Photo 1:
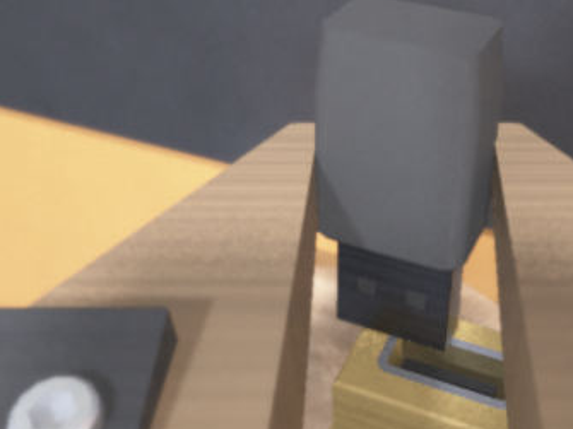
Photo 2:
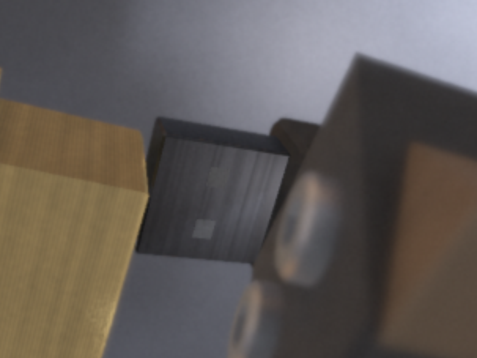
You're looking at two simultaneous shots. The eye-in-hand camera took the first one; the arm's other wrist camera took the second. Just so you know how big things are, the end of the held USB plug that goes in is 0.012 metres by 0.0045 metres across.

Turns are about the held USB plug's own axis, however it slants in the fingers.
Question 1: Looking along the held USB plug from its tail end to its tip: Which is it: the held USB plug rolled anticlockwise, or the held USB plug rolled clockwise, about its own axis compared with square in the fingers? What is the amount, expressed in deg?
Clockwise, 21.2 deg
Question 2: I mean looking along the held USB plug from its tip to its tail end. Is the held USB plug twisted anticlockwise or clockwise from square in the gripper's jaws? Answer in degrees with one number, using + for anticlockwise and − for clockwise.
21.2
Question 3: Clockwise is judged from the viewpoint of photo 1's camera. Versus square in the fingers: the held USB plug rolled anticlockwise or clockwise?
Clockwise
